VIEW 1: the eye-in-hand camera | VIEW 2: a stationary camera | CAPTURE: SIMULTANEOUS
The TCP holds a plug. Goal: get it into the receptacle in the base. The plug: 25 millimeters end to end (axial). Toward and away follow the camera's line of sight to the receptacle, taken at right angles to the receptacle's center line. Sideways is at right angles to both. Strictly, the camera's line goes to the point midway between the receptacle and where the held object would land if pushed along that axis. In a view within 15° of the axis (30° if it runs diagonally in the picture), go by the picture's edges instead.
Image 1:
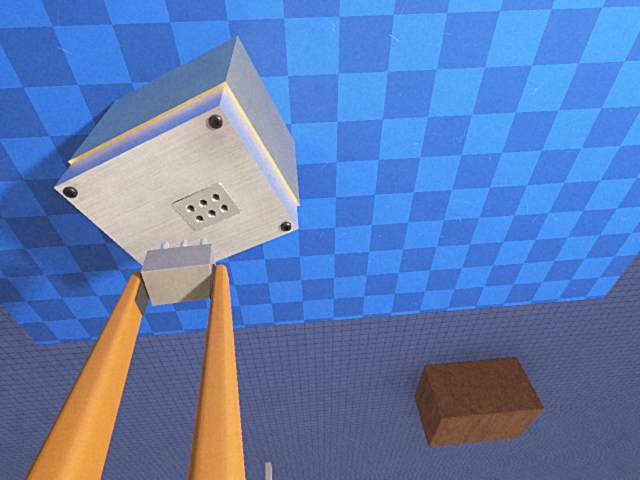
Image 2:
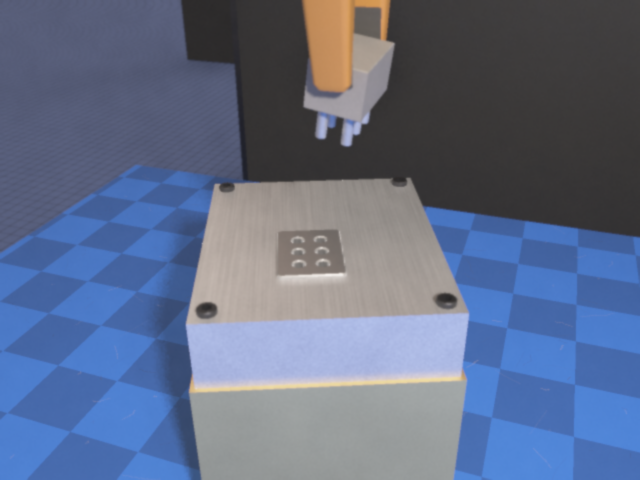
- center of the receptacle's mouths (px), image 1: x=207, y=208
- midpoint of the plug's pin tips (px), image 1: x=186, y=250
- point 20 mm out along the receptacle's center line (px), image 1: x=202, y=232
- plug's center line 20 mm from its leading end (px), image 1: x=181, y=278
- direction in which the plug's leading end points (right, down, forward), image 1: [-0.19, -0.54, 0.82]
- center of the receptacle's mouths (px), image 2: x=310, y=251
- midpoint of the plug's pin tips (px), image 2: x=342, y=128
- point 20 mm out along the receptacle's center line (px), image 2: x=309, y=198
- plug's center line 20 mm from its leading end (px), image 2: x=351, y=65
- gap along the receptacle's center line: 44.5 mm
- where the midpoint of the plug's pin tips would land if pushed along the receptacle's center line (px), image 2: x=341, y=254
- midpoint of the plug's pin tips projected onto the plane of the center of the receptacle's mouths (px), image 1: x=200, y=192
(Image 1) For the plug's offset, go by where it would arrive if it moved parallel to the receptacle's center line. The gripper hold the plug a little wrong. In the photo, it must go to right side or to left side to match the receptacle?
Right side
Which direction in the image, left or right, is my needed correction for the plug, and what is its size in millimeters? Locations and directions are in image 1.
Right, 5.1 mm
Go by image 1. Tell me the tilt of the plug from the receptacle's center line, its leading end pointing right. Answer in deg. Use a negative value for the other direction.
-2
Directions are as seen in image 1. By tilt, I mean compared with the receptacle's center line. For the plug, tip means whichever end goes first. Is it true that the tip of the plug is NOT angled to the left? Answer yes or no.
no
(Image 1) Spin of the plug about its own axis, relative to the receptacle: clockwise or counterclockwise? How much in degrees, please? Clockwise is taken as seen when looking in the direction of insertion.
clockwise, 24 degrees
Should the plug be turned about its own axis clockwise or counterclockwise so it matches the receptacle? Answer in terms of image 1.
counterclockwise
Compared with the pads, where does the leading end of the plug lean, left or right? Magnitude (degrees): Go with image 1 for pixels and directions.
left, 4 degrees
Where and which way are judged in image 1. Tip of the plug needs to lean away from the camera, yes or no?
No
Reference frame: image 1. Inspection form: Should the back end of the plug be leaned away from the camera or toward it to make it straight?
The back end should be leaned 10° away from the camera.
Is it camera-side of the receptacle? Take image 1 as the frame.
Yes.
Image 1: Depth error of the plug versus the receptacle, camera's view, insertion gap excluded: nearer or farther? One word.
nearer
